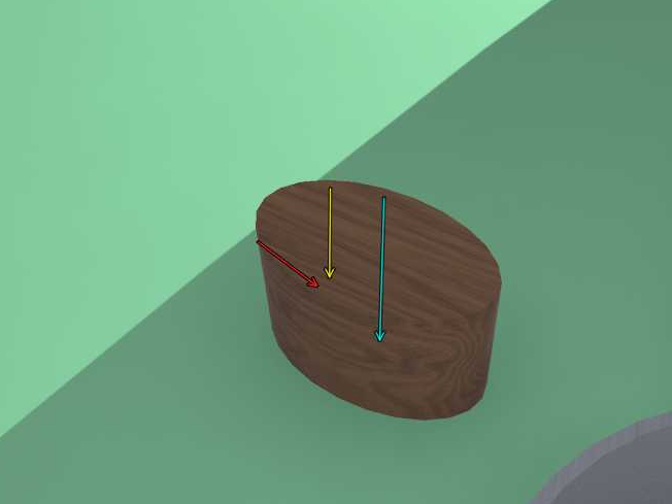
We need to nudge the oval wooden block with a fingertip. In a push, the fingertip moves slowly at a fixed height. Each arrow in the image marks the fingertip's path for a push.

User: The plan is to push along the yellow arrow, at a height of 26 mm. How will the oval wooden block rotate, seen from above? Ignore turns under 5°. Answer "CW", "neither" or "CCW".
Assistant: CCW
